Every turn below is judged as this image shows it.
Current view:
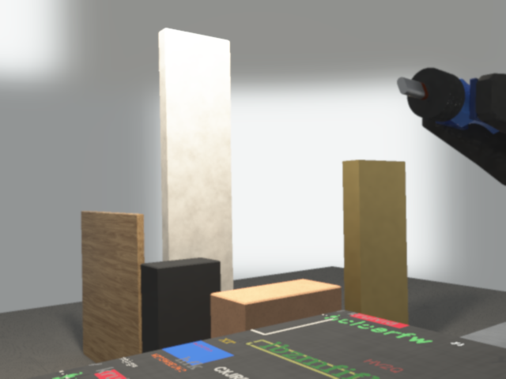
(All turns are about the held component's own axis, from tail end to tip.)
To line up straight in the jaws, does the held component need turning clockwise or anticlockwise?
clockwise
